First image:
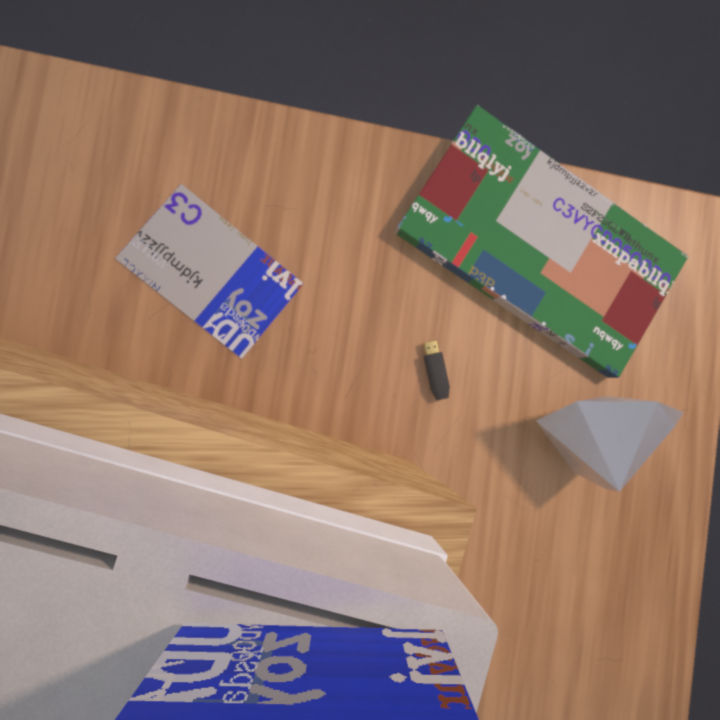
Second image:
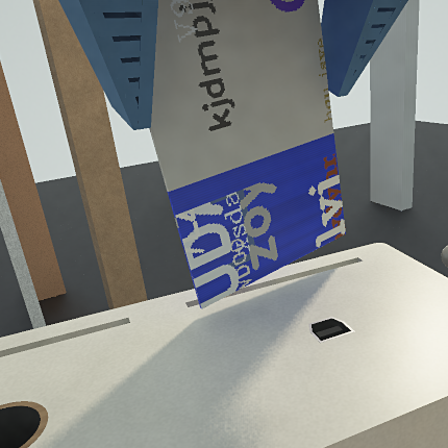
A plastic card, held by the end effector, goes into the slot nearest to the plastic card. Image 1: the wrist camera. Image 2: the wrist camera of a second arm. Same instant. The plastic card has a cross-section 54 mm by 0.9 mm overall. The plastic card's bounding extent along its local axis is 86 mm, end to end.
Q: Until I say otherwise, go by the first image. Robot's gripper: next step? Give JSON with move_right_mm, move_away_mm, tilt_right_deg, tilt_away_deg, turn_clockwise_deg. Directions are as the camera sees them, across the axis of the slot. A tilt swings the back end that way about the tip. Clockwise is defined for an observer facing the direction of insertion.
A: {"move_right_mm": 0.1, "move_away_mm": -0.8, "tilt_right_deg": 5, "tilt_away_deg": 2, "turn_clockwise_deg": 15}
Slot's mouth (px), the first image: (313, 614)
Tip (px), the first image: (314, 628)
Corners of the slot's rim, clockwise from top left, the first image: (189, 574), (435, 638), (431, 652), (184, 589)
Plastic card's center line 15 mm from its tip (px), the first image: (308, 666)
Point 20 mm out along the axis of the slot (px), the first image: (316, 666)
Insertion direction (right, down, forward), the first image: [-0.12, 0.04, 0.99]
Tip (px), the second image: (280, 267)
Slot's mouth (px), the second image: (279, 280)
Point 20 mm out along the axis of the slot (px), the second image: (274, 217)
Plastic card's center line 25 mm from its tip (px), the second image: (265, 186)
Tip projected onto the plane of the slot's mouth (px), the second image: (281, 281)
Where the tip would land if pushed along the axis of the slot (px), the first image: (313, 618)
